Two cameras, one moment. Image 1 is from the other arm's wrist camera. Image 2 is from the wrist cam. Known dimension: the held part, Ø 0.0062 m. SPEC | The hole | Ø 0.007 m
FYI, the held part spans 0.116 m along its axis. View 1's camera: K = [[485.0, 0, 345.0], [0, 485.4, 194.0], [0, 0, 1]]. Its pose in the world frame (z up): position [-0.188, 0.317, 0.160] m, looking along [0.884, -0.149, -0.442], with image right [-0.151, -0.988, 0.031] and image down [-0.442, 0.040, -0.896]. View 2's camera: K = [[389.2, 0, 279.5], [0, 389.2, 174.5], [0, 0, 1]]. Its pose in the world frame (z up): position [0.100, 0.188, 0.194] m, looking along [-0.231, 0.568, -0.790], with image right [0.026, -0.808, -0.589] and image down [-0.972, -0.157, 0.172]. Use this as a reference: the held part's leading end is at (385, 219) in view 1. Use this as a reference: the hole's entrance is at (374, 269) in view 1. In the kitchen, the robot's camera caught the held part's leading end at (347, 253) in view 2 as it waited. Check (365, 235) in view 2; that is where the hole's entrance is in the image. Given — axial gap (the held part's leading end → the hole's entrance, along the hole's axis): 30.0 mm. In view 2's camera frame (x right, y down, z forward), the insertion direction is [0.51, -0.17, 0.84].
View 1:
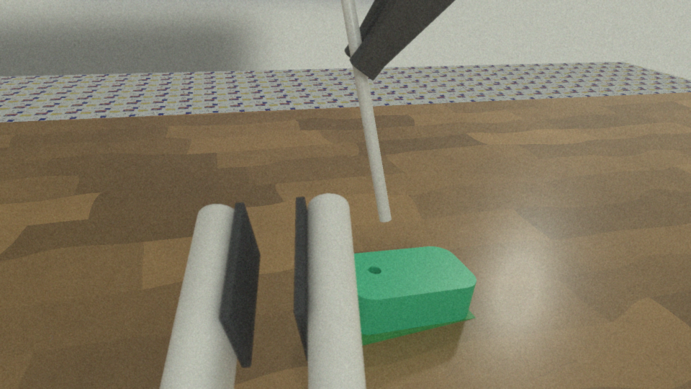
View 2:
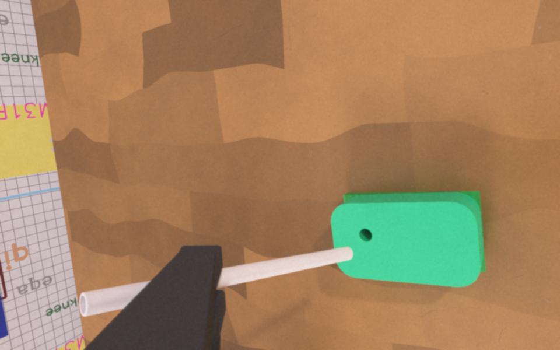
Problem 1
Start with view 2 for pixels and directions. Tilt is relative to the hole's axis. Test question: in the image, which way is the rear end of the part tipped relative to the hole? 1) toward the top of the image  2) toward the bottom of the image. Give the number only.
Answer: 1
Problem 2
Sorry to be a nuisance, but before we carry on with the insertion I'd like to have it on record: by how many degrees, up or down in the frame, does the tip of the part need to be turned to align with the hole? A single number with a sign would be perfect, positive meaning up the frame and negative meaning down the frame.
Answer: +9°
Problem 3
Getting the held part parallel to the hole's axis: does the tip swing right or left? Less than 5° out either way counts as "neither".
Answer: Left
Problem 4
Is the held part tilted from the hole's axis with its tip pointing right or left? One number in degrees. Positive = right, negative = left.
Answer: 16
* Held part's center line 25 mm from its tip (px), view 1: (377, 173)
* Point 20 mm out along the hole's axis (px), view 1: (380, 237)
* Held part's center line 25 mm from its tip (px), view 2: (312, 260)
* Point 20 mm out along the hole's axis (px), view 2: (352, 247)
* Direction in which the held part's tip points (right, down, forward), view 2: [0.72, 0.02, 0.69]
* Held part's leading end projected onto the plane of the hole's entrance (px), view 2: (368, 234)
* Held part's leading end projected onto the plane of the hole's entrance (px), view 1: (377, 269)
